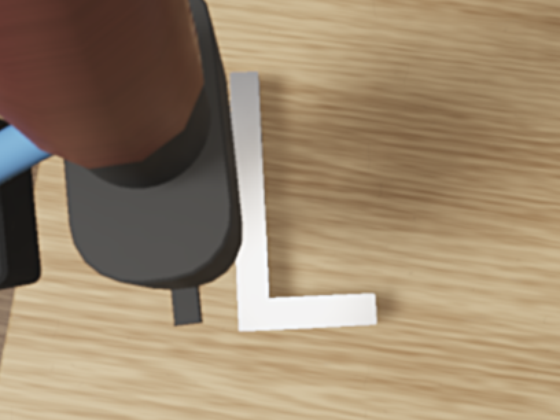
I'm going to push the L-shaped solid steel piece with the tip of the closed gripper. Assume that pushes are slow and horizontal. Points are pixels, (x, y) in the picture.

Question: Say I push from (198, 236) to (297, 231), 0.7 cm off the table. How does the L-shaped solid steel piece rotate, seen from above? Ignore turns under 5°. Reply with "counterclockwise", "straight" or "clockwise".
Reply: straight
